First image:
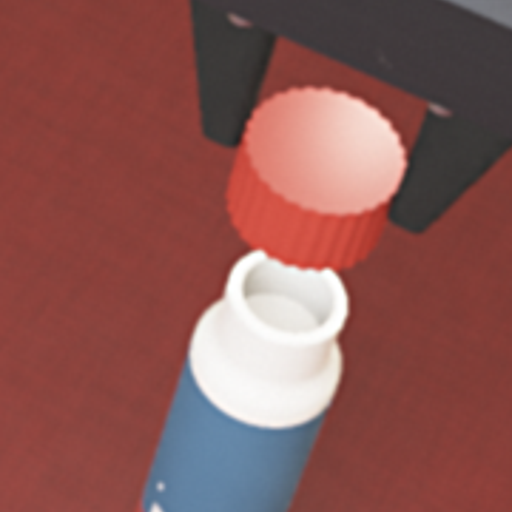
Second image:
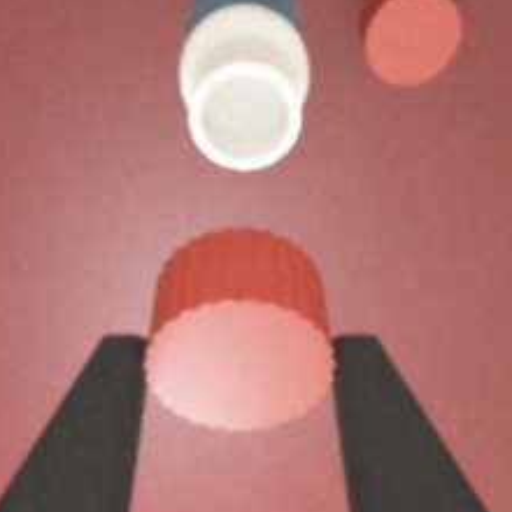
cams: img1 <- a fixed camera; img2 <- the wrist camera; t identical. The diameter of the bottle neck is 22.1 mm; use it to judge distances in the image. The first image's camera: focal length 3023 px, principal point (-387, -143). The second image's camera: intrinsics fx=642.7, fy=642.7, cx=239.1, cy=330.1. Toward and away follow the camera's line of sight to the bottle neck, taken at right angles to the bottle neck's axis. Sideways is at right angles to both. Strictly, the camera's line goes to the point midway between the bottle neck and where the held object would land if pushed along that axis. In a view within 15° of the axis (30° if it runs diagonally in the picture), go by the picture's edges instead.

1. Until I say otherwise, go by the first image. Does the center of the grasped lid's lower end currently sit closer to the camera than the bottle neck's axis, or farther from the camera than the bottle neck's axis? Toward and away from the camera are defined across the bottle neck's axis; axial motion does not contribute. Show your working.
The first image: leading end at (304, 208), bottle neck at (288, 295)
The second image: leading end at (239, 296), bottle neck at (245, 119)
Let g be the gap along the axis, d the offset away from the first image's camera, and s the offset to the right in the first image
s ≈ -2.4 mm
In the first image it looks 15.4 mm out along the axis: 0.61 g + 0.79 d = 15.4
In the second image it looks 27.8 mm out along the axis: 0.42 g - 0.9 d - 0.09 s = 27.8
Solving: g = 40.5 mm, d = -11.8 mm
Answer: Closer
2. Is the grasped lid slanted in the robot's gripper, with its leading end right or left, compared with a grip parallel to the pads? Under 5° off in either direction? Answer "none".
none
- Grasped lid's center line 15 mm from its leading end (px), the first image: (322, 157)
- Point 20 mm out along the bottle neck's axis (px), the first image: (310, 232)
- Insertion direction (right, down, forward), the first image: [-0.04, 0.68, 0.73]
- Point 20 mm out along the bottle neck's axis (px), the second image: (245, 170)
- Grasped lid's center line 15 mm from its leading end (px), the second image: (239, 362)
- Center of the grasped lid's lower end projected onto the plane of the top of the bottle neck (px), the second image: (239, 172)
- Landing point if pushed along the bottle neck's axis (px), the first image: (259, 336)
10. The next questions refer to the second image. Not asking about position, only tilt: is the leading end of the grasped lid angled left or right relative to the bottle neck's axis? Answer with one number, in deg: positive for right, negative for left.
0
